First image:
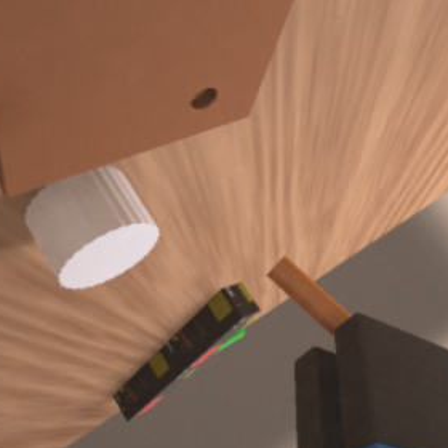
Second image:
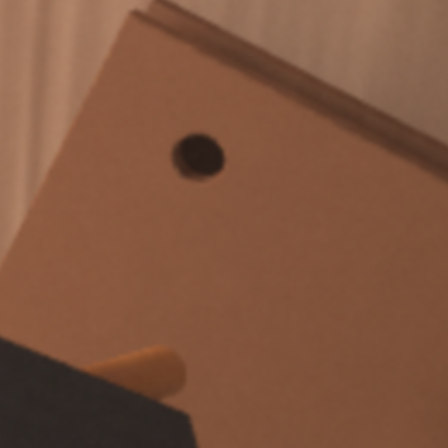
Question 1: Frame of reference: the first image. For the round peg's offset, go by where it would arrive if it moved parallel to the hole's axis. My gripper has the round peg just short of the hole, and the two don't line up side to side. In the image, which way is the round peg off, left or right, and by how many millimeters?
Left, 8.2 mm
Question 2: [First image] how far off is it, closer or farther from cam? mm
closer, 10.1 mm
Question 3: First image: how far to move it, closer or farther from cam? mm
farther, 10.1 mm
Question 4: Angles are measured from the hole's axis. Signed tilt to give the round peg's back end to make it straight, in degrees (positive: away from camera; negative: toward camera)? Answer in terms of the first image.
-14°
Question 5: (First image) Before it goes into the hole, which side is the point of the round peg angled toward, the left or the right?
It's angled toward the left.
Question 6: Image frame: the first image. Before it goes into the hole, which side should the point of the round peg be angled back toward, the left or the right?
It should be angled back toward the right.
